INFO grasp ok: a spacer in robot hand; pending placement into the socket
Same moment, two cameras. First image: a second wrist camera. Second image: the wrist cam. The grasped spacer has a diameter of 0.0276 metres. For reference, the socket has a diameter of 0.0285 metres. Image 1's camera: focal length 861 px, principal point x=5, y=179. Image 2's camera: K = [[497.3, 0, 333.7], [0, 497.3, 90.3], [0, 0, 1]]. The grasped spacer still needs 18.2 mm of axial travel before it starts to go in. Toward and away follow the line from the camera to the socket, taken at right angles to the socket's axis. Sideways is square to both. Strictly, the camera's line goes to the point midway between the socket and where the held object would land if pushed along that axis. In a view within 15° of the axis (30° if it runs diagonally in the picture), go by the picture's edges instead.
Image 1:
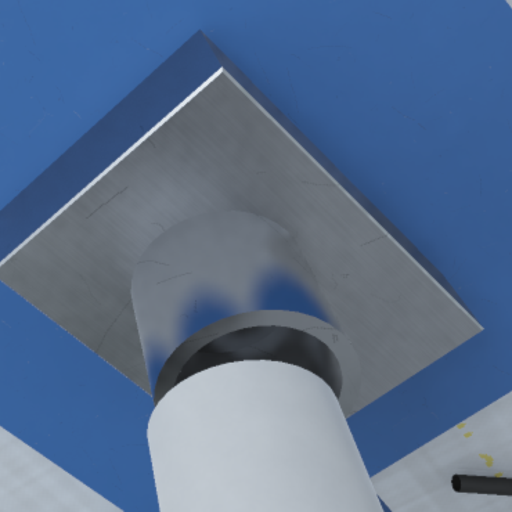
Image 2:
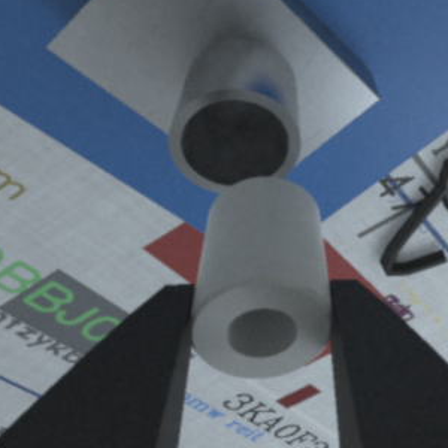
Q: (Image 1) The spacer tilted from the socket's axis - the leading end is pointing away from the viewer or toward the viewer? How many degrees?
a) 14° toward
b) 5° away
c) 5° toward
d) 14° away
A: c
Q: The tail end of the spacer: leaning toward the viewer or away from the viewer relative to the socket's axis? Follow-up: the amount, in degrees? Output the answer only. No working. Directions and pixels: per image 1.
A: 5° away
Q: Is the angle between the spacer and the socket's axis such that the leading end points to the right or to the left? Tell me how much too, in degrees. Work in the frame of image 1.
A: 2° right
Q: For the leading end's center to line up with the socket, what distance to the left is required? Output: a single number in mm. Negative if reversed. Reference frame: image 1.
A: -3.9
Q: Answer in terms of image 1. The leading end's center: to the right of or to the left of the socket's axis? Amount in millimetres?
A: 3.9 mm left
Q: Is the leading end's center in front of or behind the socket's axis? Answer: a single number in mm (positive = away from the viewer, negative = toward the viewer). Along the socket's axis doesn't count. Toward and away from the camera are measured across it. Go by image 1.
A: -12.4
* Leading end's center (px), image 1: x=242, y=427
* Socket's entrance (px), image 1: x=256, y=391
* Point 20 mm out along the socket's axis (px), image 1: x=291, y=486
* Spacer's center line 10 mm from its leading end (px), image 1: x=259, y=486
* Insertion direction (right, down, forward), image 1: [0.00, -0.49, 0.87]
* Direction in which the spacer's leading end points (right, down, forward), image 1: [0.00, -0.56, 0.83]
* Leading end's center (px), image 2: x=264, y=223
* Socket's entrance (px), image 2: x=235, y=145
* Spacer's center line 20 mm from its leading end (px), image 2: x=263, y=285
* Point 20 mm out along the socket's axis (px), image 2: x=230, y=196
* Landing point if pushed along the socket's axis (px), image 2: x=265, y=175
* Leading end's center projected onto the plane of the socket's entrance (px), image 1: x=215, y=345
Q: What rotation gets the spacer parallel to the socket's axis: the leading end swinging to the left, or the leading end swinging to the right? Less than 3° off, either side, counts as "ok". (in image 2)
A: ok
